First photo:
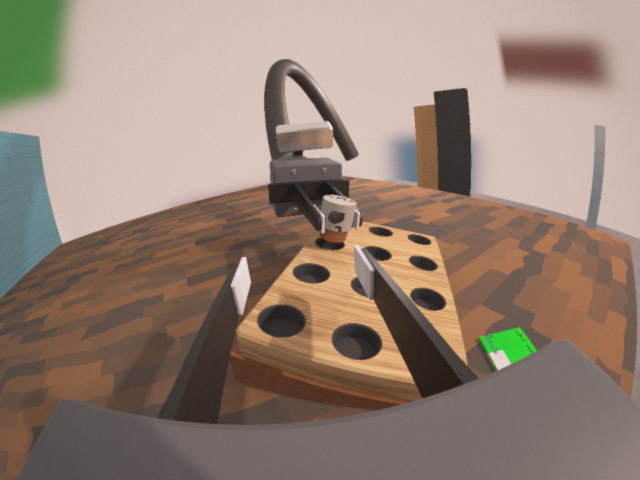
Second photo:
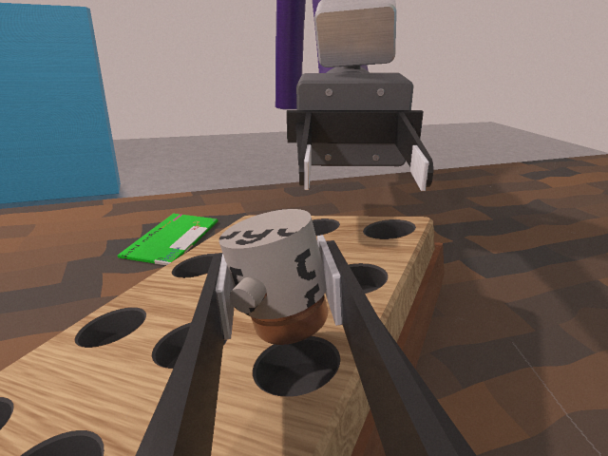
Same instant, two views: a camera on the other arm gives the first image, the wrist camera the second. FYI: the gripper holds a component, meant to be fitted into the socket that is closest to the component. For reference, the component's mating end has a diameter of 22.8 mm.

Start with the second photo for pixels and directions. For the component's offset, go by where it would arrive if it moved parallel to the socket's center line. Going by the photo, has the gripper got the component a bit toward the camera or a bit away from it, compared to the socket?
A bit away from the camera, 7.2 mm.

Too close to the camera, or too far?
Too far.

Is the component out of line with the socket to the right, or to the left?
right

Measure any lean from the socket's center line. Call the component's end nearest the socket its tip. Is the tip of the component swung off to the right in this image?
Yes.

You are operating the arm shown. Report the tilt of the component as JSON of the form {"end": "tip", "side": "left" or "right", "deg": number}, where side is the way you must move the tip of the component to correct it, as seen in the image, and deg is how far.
{"end": "tip", "side": "left", "deg": 4}
